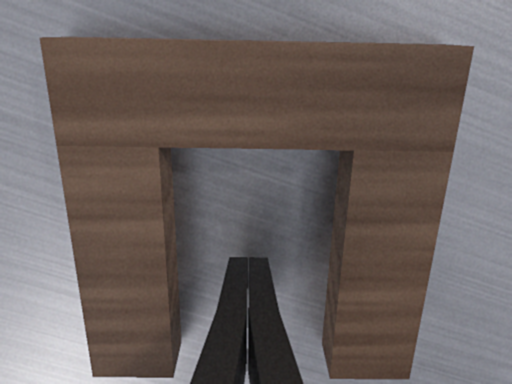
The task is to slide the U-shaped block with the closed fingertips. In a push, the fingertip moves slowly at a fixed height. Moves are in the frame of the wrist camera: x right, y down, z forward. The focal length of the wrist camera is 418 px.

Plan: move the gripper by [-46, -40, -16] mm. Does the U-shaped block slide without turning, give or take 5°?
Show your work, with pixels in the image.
The push goes from [248, 288] to [41, 125].
In the image, it goes mostly left.
The center of mass is at [255, 200].
The push's line passes below the center of mass.
Pushing left, below the center of mass, turns it clockwise.
Answer: No.
